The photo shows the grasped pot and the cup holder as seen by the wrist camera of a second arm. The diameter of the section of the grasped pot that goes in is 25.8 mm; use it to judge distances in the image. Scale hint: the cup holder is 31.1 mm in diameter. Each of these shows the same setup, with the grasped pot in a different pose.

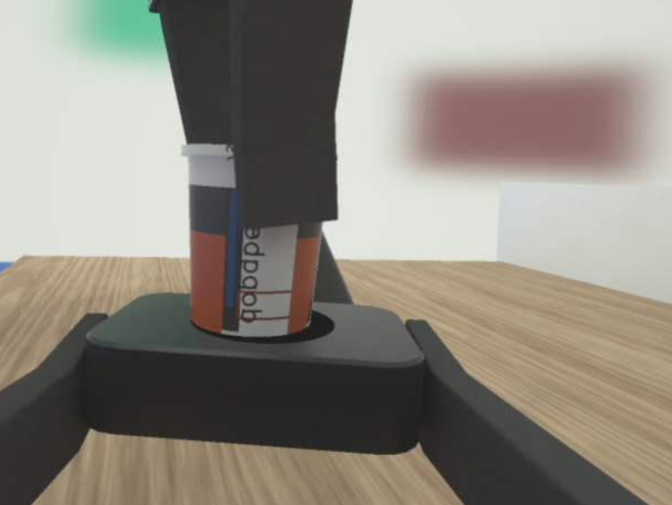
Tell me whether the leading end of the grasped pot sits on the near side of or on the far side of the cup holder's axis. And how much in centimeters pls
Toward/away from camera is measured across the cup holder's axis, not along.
far side, 0.08 cm

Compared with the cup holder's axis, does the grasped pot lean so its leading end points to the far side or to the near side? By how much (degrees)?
0.0°
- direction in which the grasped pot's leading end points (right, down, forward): [-0.06, 1.00, 0.02]

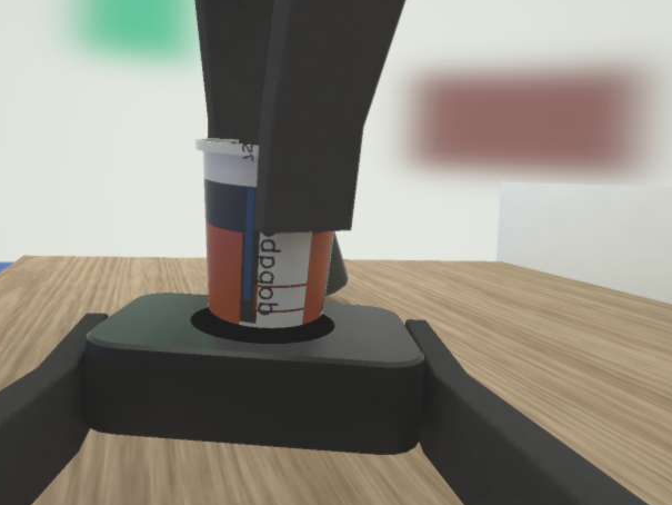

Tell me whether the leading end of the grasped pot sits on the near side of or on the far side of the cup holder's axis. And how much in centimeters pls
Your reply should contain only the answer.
far side, 0.44 cm

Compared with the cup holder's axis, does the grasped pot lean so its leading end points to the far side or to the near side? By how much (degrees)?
far side, 5.7°
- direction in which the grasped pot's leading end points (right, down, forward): [-0.06, 0.99, 0.12]

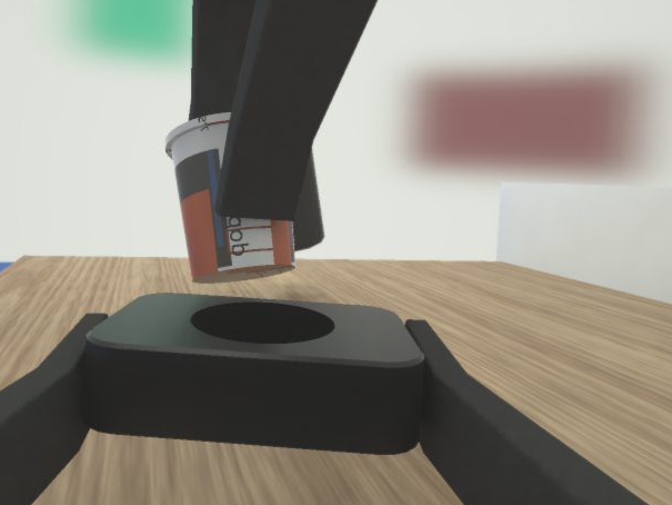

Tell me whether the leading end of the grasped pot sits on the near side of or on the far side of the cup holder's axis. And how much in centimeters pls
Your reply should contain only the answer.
far side, 1.68 cm

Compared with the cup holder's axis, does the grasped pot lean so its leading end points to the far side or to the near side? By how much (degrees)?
near side, 18.2°
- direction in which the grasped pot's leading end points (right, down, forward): [0.14, 0.95, -0.28]

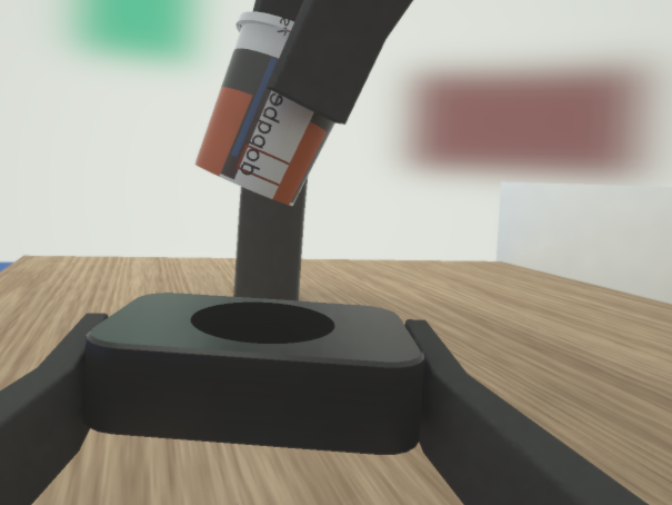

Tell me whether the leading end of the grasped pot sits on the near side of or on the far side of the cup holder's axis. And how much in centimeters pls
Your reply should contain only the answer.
far side, 1.48 cm
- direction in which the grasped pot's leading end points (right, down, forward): [-0.40, 0.92, 0.01]

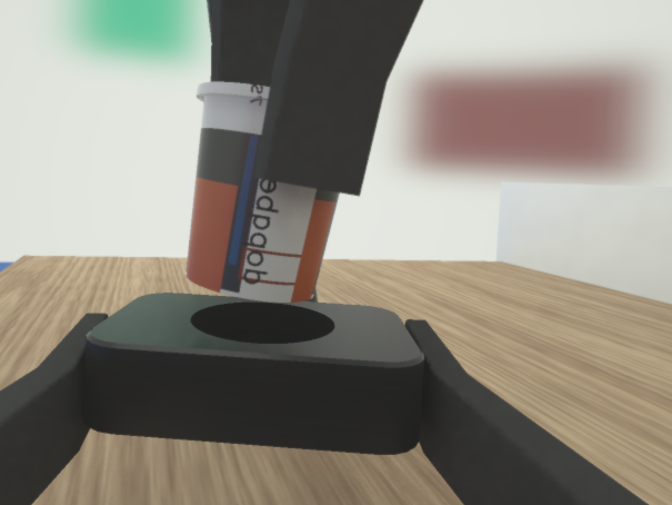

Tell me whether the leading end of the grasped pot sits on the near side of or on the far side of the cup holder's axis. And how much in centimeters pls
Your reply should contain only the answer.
near side, 0.80 cm
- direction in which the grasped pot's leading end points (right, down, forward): [-0.18, 0.98, 0.02]

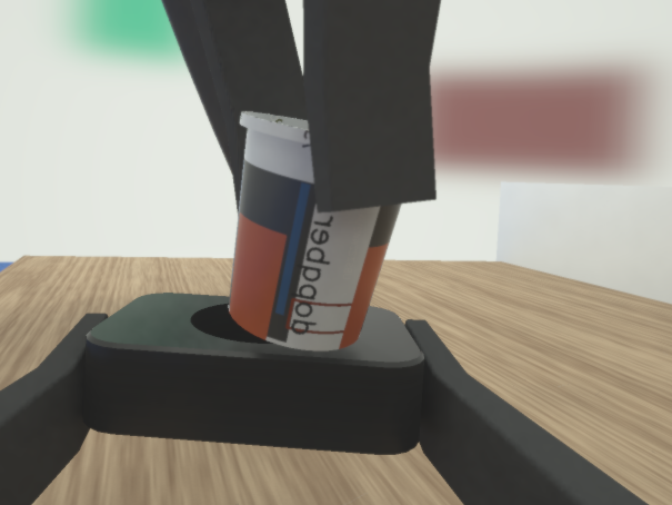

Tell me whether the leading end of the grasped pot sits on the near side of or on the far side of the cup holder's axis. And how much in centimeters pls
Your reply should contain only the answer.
near side, 1.20 cm

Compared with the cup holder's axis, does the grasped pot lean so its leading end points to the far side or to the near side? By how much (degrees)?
far side, 9.2°
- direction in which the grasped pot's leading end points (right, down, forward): [-0.19, 0.97, 0.18]

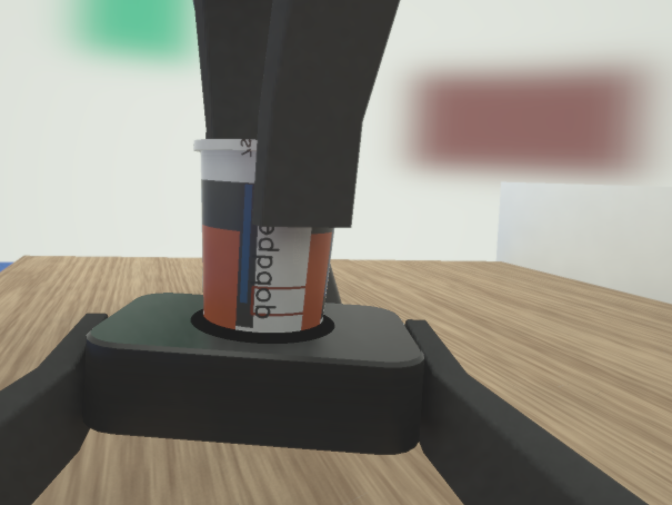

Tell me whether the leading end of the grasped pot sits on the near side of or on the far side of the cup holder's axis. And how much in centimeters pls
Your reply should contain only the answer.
0.00 cm

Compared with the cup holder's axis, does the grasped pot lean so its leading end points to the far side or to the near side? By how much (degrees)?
0.0°
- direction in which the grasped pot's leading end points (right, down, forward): [-0.06, 1.00, 0.02]

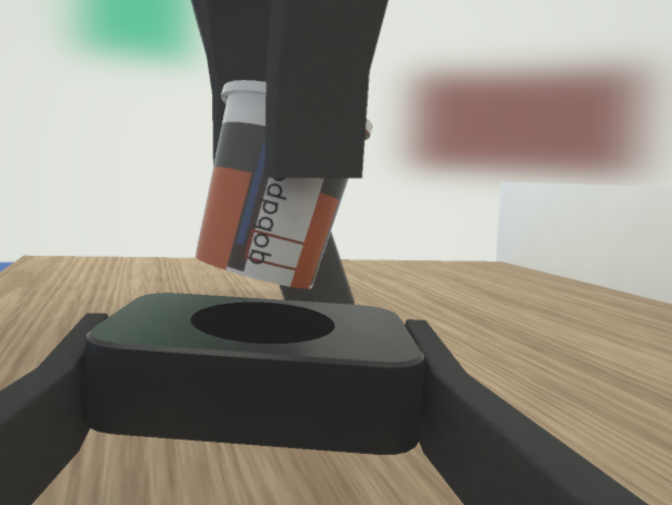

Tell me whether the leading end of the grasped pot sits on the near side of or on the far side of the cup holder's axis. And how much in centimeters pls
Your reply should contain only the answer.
near side, 0.09 cm

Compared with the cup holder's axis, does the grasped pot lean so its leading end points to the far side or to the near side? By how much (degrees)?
near side, 5.0°
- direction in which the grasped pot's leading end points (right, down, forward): [-0.26, 0.96, -0.08]
